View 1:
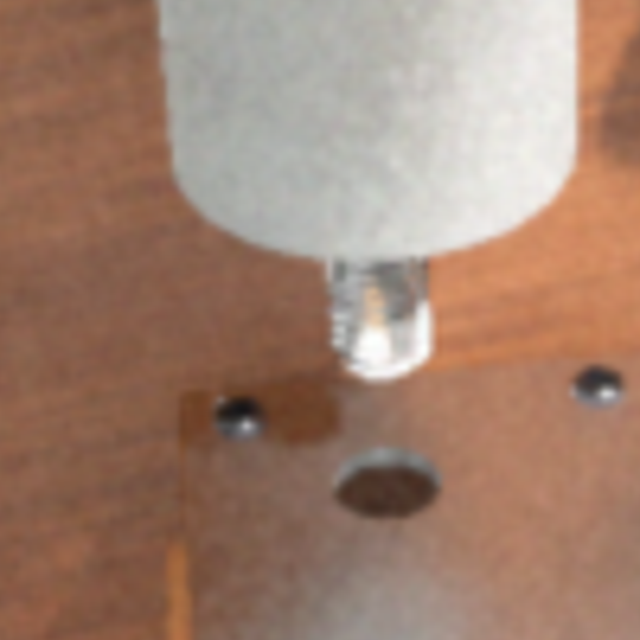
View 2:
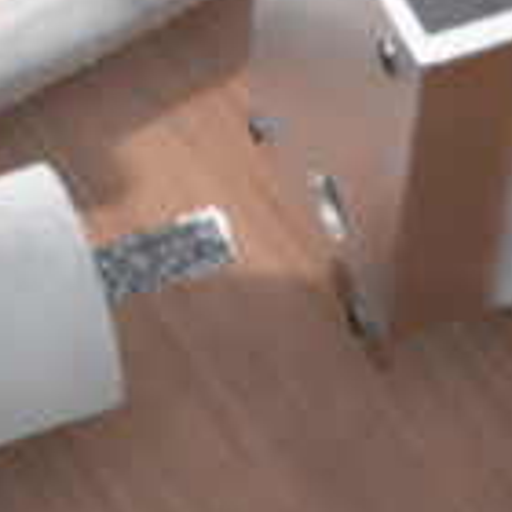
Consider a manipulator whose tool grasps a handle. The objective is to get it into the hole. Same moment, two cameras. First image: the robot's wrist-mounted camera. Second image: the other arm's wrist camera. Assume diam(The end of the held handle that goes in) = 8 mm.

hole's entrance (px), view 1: (386, 483)
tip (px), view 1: (381, 347)
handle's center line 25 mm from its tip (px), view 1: (370, 83)
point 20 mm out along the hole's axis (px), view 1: (379, 293)
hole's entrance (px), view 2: (328, 201)
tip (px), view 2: (223, 236)
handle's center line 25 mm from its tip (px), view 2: (37, 297)
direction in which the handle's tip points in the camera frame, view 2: [0.94, -0.27, 0.21]
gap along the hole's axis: 14.6 mm
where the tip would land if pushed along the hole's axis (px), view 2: (328, 201)
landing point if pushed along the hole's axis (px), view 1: (386, 483)
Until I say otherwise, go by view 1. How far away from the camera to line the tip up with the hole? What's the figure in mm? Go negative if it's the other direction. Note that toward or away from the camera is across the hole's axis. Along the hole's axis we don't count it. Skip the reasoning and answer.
0.0
